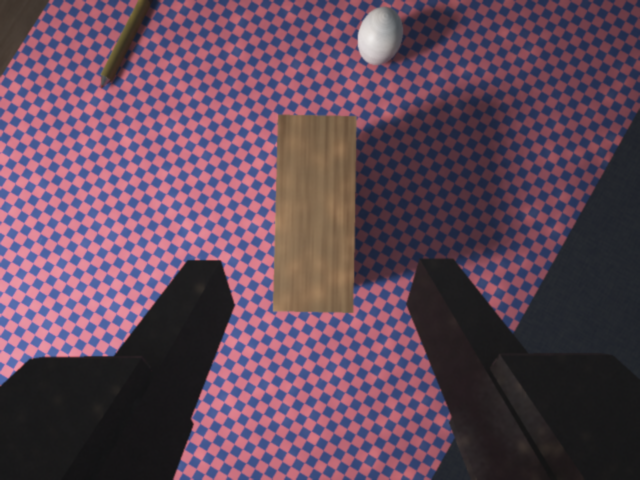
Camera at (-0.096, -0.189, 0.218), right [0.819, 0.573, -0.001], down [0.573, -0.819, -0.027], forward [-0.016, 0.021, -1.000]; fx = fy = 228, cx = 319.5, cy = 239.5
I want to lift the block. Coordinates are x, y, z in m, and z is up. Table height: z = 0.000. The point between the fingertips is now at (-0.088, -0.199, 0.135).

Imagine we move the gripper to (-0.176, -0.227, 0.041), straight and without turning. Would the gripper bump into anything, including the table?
Yes

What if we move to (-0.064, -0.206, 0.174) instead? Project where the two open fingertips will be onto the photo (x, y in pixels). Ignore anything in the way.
(233, 420) and (585, 417)

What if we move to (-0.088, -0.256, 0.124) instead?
(158, 394) and (321, 392)
